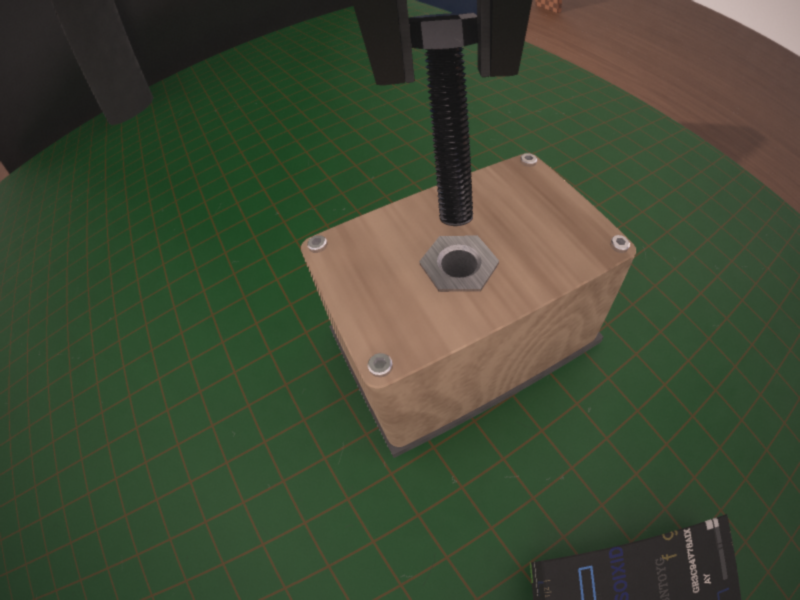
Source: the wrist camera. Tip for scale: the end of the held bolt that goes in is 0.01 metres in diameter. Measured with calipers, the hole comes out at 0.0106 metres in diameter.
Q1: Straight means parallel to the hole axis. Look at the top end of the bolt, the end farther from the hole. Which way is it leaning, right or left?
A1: Left
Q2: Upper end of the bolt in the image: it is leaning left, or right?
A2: left
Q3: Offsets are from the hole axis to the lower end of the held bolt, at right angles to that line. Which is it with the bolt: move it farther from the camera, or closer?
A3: Move it closer to the camera, 8.1 mm.
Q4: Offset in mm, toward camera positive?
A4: -8.1 mm
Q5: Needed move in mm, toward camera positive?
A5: 8.1 mm
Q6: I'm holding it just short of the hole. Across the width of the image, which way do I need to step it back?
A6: To the right.
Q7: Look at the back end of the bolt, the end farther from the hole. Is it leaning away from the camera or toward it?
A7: Away
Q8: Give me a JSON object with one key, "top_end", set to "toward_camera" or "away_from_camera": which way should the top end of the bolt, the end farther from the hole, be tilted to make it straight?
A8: {"top_end": "toward_camera"}
